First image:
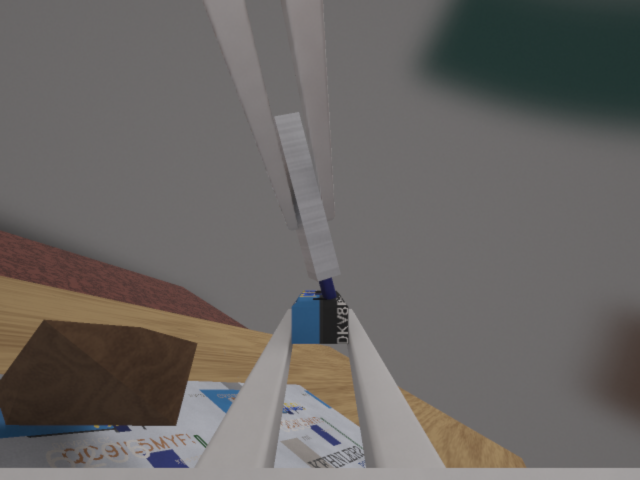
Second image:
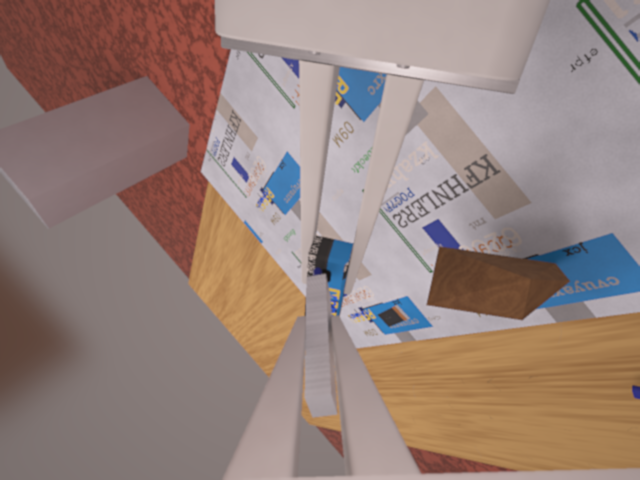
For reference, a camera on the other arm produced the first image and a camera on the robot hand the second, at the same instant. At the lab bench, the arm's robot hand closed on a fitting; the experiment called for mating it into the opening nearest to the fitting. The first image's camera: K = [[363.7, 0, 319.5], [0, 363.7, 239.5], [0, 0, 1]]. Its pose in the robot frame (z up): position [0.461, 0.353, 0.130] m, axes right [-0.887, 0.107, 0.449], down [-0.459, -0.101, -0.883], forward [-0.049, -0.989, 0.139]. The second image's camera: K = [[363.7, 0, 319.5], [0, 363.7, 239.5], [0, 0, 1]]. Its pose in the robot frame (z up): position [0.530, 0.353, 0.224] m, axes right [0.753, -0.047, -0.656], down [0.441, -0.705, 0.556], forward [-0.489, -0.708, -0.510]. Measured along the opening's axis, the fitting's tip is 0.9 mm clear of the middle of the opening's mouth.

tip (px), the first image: [329, 296]
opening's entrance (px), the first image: [320, 298]
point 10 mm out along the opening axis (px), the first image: [320, 275]
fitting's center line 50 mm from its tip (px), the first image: [299, 181]
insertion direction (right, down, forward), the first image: [0.00, 1.00, -0.07]
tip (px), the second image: [318, 273]
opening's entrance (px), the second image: [325, 275]
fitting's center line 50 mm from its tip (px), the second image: [320, 350]
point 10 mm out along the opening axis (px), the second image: [321, 289]
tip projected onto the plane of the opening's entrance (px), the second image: [318, 272]
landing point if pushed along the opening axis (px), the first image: [329, 299]

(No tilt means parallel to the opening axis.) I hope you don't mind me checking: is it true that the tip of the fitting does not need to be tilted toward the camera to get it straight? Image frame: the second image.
No

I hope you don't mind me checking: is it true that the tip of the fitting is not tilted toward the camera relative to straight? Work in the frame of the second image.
Yes

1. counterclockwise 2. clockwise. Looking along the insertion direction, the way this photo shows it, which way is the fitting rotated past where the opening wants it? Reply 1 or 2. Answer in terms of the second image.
1

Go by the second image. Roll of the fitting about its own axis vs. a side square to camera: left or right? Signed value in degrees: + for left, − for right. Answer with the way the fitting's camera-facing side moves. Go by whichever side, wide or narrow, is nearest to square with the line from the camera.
10

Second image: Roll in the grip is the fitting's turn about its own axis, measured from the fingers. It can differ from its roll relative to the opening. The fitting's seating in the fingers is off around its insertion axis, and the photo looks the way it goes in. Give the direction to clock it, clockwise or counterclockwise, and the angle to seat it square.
clockwise, 10°

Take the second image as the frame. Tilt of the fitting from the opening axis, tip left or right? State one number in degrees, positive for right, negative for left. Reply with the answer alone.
-13

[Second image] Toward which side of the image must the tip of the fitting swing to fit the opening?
Right

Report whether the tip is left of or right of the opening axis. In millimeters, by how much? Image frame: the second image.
left, 4.2 mm

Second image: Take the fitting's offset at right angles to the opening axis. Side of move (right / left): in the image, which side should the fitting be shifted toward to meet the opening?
Right
